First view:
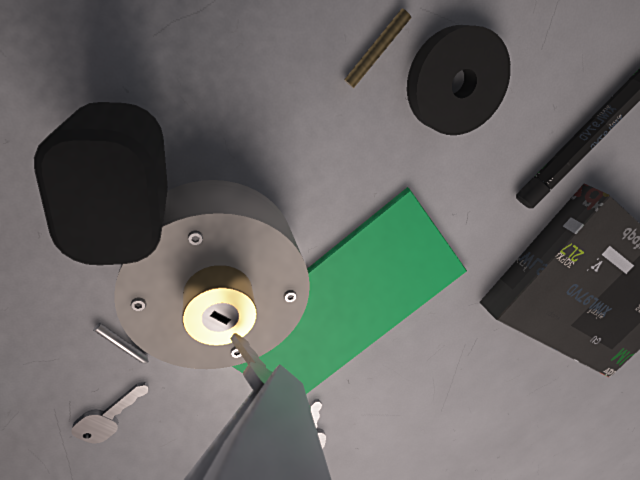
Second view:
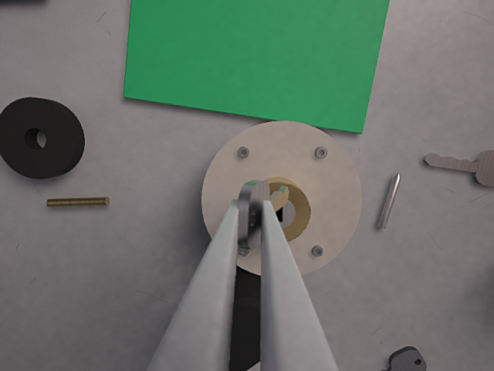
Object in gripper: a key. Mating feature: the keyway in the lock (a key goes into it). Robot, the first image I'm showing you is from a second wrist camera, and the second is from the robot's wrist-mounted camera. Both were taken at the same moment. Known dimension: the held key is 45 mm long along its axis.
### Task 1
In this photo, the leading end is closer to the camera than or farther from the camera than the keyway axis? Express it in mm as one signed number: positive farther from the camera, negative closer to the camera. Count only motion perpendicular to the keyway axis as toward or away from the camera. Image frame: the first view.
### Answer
7

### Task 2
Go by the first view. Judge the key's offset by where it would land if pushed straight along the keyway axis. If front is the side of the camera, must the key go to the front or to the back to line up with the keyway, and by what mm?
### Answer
To the front, 7 mm.

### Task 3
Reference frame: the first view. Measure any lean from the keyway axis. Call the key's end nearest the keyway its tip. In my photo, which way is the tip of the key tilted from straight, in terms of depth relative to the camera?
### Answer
Away from the camera

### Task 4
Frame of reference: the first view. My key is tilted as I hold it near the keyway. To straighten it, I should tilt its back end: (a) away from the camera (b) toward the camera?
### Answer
a

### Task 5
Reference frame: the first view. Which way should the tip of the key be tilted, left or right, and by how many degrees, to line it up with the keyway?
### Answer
Right, 14.0 degrees

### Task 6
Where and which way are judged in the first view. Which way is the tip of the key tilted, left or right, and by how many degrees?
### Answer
Left, 14.0 degrees

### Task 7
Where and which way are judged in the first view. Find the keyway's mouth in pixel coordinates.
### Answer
(220, 317)

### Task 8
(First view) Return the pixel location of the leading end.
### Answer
(236, 336)

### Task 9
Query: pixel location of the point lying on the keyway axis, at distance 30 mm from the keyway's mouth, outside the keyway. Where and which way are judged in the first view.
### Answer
(226, 385)

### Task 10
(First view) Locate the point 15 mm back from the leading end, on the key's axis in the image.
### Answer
(250, 355)

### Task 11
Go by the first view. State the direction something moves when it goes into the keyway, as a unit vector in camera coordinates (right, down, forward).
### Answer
[-0.25, -0.47, 0.84]

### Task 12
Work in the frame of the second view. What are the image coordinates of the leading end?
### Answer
(286, 193)

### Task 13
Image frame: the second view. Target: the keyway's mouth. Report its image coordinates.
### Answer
(279, 213)

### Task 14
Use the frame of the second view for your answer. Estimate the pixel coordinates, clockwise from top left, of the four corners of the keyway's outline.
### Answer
(275, 204), (283, 204), (282, 222), (275, 222)

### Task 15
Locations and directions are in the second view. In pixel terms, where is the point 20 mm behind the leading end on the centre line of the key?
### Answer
(270, 203)

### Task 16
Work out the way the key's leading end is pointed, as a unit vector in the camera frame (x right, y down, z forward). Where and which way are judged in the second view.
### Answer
[0.36, -0.13, 0.92]

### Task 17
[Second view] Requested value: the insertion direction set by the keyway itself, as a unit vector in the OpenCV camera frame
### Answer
[0.02, -0.16, 0.99]

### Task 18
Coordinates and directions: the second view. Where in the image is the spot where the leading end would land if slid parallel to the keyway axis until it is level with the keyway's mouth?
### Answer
(285, 192)

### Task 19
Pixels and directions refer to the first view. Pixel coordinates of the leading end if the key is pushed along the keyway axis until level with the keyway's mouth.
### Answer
(235, 332)

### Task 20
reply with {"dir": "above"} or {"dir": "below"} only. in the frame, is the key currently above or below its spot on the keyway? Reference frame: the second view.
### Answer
{"dir": "above"}

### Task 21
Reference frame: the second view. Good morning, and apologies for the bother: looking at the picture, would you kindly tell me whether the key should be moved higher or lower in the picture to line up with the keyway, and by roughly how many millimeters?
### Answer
Lower, by 8 mm
